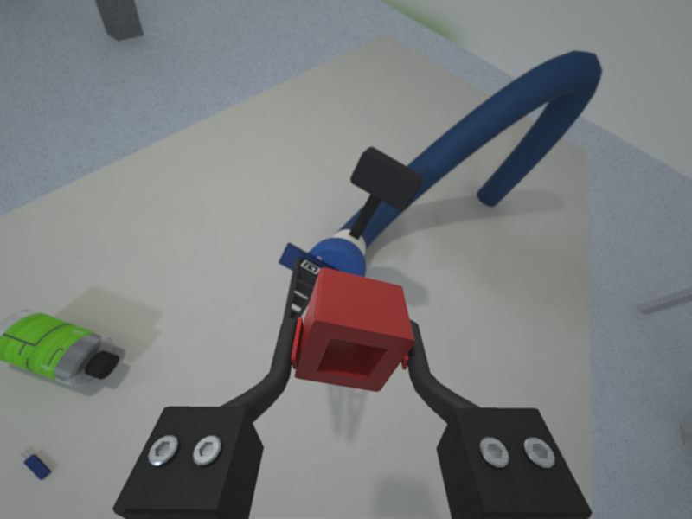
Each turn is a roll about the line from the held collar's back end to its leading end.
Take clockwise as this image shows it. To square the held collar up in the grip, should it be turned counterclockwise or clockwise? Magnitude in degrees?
counterclockwise, 17.3°

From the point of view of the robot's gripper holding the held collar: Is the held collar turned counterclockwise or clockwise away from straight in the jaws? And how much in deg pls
clockwise, 17.3°

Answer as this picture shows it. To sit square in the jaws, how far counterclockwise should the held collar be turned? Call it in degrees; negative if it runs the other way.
17.3
